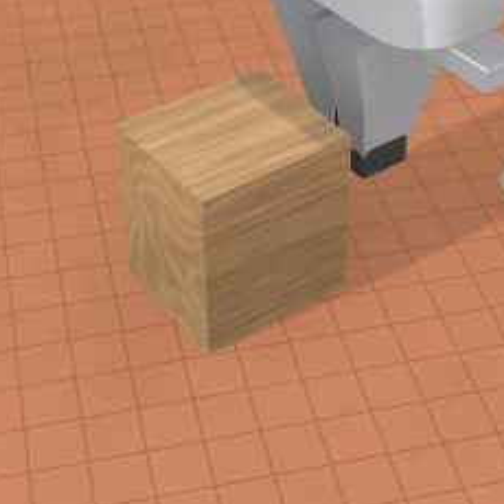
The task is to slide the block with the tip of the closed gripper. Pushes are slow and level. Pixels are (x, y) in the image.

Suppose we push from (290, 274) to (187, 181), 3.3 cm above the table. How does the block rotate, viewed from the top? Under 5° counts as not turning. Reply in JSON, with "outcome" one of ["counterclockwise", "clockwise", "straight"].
{"outcome": "clockwise"}
